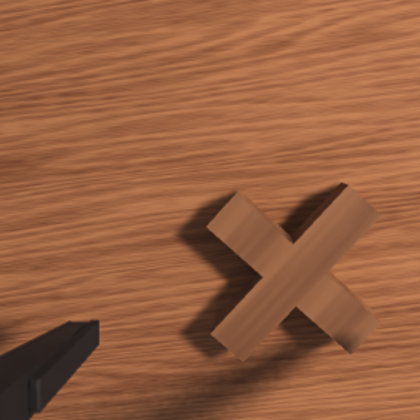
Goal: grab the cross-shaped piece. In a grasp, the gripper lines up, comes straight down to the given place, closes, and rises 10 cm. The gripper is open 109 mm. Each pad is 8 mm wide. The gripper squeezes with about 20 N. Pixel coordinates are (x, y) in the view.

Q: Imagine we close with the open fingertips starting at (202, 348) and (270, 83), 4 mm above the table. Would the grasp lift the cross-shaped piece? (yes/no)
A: no
